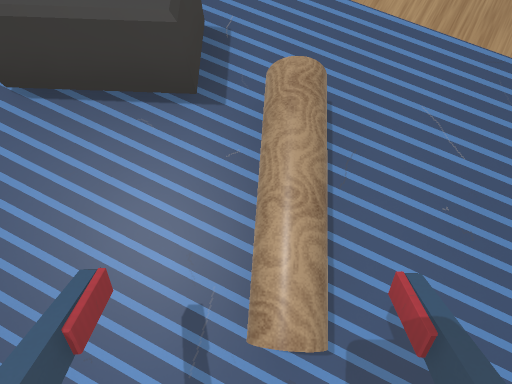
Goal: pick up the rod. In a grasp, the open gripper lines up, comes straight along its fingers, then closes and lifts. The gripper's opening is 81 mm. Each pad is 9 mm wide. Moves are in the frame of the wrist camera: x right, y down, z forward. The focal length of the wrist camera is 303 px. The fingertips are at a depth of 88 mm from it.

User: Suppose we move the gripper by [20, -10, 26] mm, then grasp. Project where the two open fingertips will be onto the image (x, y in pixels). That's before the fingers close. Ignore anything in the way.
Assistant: [196, 231] and [412, 234]

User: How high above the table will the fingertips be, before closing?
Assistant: 34 mm

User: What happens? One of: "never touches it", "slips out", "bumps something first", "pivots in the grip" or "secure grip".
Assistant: slips out
